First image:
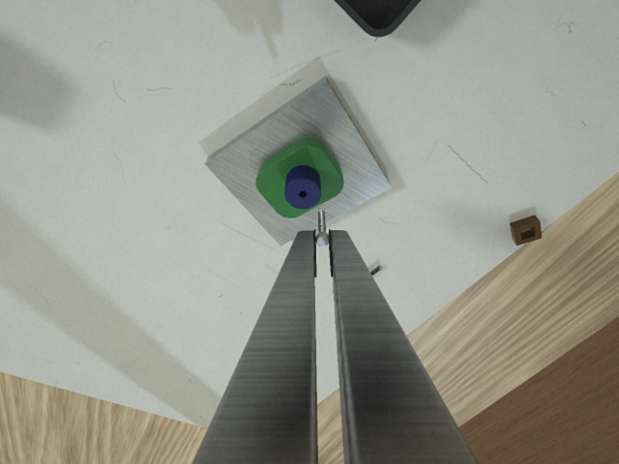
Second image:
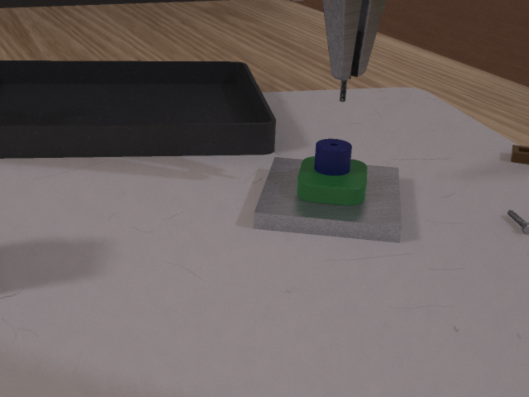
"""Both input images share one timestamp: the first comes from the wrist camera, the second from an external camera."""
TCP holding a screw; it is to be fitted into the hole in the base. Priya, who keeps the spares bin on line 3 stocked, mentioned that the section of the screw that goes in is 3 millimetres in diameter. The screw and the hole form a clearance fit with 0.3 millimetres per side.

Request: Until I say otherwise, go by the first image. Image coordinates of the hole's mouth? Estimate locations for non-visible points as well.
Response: (302, 194)
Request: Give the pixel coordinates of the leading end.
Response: (321, 212)
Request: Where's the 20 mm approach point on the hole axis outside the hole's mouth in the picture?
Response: (302, 219)
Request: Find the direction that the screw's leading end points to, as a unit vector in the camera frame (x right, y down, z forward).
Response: [0.01, -0.62, 0.79]
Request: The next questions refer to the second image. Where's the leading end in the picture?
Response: (342, 101)
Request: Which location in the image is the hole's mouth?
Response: (333, 144)
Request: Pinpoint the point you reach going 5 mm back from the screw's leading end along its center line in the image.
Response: (343, 90)
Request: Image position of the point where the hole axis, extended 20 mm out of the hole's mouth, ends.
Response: (337, 102)
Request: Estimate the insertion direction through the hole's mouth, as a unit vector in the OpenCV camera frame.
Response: [-0.04, 0.92, 0.40]
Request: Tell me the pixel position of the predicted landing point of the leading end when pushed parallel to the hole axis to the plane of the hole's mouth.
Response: (339, 139)
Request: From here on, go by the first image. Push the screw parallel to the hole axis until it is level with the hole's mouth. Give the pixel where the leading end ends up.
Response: (320, 189)
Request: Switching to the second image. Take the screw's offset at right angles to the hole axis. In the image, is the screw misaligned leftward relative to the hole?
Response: No
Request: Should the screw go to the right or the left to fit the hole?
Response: It should go to the left.
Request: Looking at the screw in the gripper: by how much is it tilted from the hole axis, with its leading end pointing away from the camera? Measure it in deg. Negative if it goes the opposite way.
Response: 0
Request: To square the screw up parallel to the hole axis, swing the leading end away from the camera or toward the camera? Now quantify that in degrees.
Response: 0 deg
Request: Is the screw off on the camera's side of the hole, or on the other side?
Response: the other side
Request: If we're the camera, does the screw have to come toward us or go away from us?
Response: toward us
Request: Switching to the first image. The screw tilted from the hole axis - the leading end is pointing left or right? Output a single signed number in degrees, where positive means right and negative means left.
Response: 0
